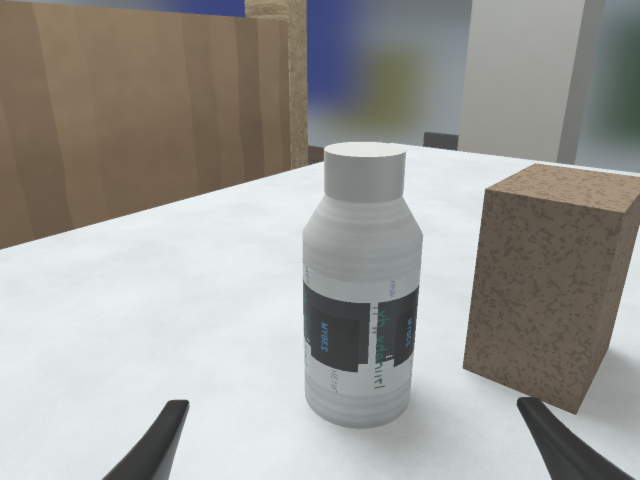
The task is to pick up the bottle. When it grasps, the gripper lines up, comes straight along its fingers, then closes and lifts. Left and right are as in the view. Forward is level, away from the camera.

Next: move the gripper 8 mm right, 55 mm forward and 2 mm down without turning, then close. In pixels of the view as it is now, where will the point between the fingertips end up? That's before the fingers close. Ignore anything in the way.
(365, 309)

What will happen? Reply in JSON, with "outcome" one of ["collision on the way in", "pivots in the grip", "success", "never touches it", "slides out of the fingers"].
{"outcome": "success"}

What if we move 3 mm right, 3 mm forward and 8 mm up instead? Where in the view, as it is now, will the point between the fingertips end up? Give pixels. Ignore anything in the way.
(363, 371)

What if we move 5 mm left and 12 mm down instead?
(333, 436)

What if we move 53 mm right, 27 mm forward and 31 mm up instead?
(528, 258)

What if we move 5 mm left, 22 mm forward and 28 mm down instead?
(333, 425)
